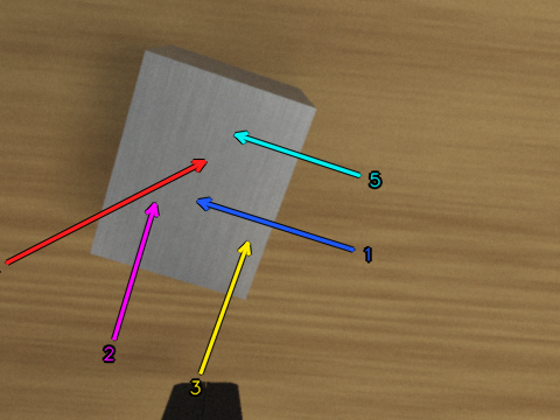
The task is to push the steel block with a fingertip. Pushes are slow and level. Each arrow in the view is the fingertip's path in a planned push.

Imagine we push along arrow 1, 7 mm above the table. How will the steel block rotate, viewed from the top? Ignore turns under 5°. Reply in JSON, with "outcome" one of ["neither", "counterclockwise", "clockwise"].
{"outcome": "clockwise"}
